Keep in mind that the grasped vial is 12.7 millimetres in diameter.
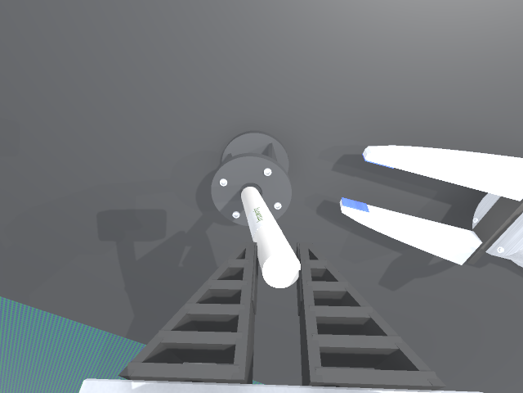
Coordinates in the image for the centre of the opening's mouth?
[251, 192]

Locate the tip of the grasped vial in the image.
[249, 195]

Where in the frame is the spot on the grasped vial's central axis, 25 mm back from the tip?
[253, 204]

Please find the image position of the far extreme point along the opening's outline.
[249, 201]

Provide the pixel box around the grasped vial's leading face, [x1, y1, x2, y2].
[241, 187, 258, 203]

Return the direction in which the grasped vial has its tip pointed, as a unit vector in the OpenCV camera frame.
[-0.13, -0.23, 0.97]

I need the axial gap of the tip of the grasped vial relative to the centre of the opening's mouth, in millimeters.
10.0

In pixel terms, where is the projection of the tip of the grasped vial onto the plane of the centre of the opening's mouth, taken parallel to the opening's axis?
[251, 188]

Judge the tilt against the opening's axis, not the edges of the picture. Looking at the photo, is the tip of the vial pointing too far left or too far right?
It's pointing too far left.

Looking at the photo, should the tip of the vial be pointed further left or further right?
It should be pointed further right.

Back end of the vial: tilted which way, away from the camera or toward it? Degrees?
Toward the camera, 19°

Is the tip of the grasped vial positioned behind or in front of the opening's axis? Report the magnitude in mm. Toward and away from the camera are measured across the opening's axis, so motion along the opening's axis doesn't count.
3.9 mm in front

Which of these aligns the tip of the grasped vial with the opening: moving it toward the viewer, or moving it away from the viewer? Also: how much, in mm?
3.9 mm away

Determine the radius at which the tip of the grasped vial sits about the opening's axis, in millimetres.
4.0
